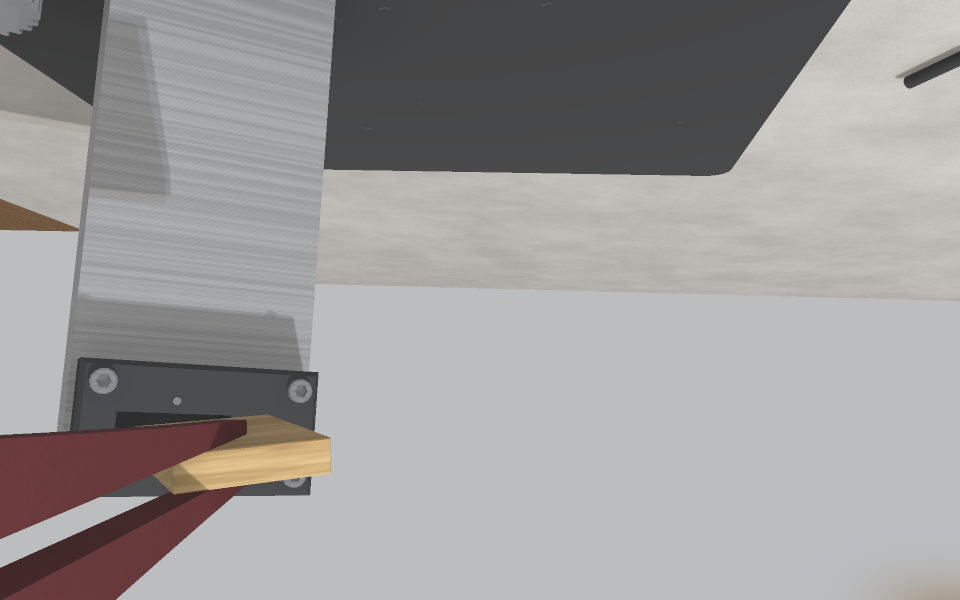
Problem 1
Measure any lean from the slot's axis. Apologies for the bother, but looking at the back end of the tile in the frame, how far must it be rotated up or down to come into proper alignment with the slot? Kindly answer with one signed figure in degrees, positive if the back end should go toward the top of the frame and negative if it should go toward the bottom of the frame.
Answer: +5°
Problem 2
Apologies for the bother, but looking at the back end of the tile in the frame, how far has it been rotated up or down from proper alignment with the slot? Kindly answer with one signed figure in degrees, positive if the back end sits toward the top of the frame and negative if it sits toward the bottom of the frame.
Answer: -5°
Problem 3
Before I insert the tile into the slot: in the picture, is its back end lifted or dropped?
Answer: Dropped
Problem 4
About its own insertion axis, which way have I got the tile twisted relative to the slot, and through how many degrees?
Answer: Counterclockwise, through 7 degrees.
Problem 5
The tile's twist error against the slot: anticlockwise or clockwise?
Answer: The twist error is anticlockwise.
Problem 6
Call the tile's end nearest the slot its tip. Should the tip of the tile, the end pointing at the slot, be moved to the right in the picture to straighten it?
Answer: Yes
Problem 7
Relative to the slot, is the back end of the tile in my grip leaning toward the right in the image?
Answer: Yes
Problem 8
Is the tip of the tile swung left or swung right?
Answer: It's swung left.
